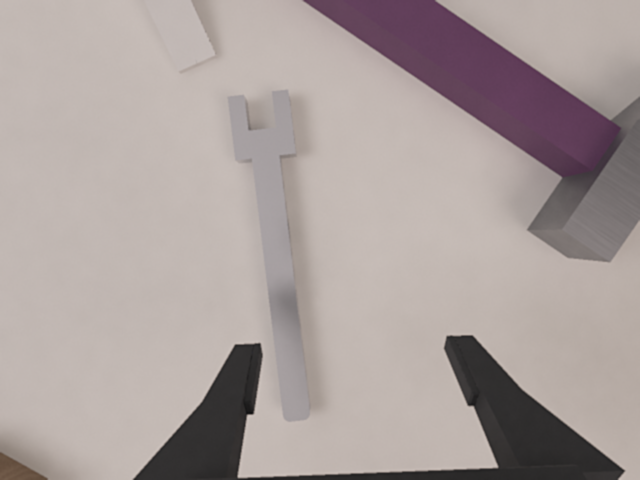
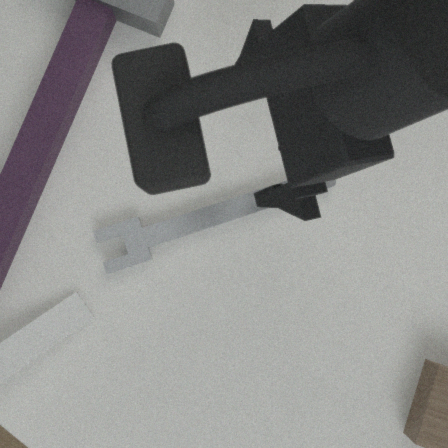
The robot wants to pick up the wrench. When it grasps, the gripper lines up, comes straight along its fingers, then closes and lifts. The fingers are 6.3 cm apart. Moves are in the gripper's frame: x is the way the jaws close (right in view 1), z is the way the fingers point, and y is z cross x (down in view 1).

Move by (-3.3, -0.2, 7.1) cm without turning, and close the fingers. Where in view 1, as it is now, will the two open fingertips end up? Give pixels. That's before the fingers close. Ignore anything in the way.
(214, 240) and (336, 235)

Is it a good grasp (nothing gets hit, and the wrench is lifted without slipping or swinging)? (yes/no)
no
